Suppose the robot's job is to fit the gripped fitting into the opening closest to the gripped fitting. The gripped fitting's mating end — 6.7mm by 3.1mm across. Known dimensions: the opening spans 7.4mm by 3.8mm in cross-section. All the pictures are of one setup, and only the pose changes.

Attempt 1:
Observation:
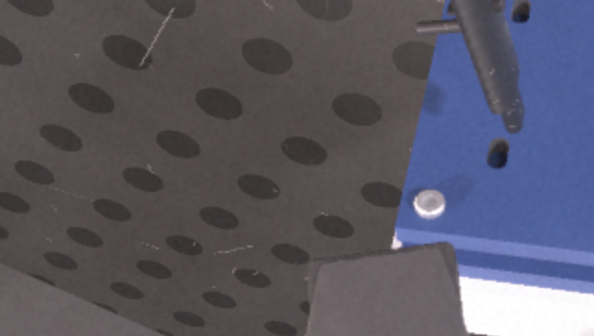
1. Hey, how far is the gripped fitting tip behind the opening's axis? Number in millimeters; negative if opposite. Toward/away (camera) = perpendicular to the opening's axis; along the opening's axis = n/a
-1.9

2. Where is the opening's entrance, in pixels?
(498, 153)

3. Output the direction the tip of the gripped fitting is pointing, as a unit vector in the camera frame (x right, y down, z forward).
[0.32, 0.57, 0.76]

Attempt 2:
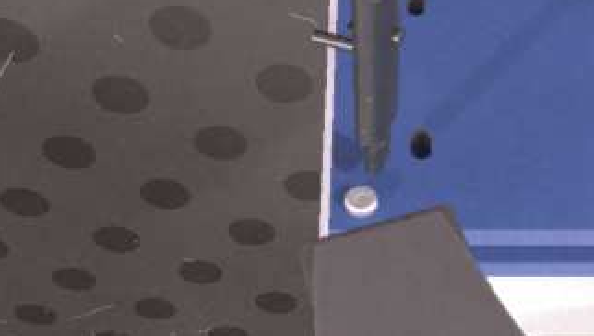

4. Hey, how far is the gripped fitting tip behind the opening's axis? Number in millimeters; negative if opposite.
-7.4

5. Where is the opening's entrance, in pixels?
(420, 143)

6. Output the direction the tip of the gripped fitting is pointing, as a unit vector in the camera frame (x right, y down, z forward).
[0.00, 0.69, 0.72]
